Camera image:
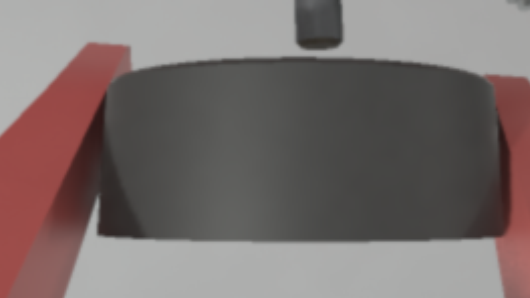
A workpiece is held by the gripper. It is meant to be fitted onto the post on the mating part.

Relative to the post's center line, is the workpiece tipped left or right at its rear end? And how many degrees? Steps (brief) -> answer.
Leading end at [300, 87]
10 mm back along its center line: [300, 160]
If it were straight, that would be at [303, 160]
The difference has a component of 2.7 px left
At about 7.27 px/mm, that's 2.7 / 7.27 = 0.4 mm
Its rear end leans asin(0.4 / 10) = 2° that way, so its leading end points right
=> left, 2°
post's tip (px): [319, 47]
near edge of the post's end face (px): [320, 43]
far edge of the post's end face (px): [319, 50]
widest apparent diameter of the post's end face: 38 px
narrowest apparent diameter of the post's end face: 7 px
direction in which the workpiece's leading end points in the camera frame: [0.00, -0.95, 0.31]
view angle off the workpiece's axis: 82°
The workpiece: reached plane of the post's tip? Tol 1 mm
no
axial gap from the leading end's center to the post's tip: 5.6 mm
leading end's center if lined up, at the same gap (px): [321, 86]
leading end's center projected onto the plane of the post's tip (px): [299, 47]
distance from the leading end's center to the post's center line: 2.9 mm
